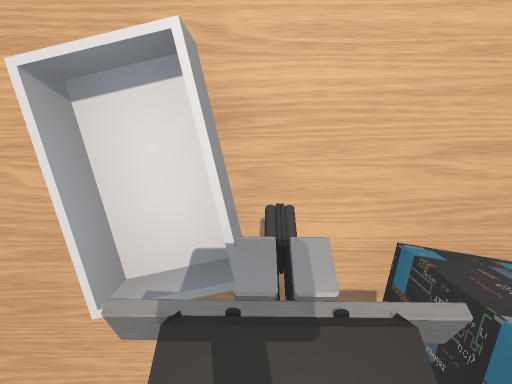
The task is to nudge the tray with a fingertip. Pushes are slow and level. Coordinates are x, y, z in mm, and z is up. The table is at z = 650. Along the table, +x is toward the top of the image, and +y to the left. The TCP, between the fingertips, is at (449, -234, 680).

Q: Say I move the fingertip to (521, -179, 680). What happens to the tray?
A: It slides, and turns counterclockwise by about 10° (seen from above).

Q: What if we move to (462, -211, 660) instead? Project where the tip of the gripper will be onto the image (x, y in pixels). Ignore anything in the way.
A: (231, 184)

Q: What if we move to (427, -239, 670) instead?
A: (287, 258)

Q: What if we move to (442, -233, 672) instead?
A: (274, 230)

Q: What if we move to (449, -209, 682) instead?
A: (221, 219)
